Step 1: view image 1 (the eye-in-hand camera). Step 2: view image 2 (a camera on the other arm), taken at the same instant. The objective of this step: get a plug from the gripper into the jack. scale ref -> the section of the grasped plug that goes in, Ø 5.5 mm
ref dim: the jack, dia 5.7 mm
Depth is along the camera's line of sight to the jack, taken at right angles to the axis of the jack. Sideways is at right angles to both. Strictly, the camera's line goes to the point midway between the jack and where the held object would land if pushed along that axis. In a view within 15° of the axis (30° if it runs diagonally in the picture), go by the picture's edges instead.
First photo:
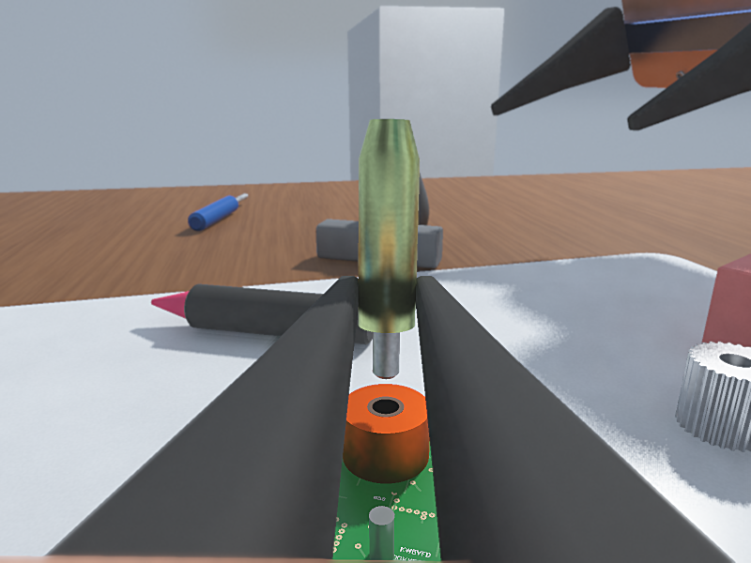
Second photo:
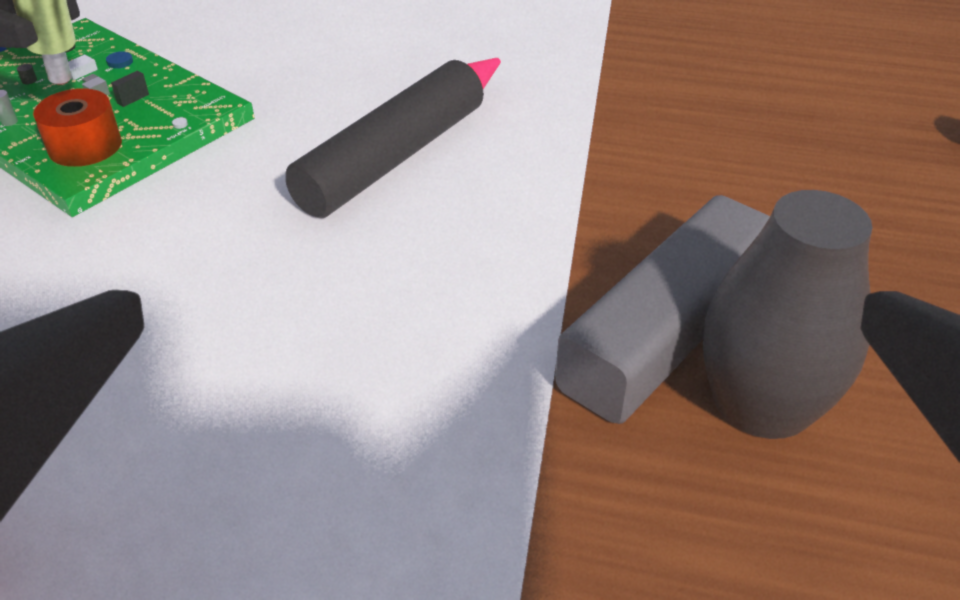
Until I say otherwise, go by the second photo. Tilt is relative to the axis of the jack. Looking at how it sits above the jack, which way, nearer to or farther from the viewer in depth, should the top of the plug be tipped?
Away from the viewer
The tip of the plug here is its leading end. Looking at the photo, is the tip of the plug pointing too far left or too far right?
It's pointing too far left.
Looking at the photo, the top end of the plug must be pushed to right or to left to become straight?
left
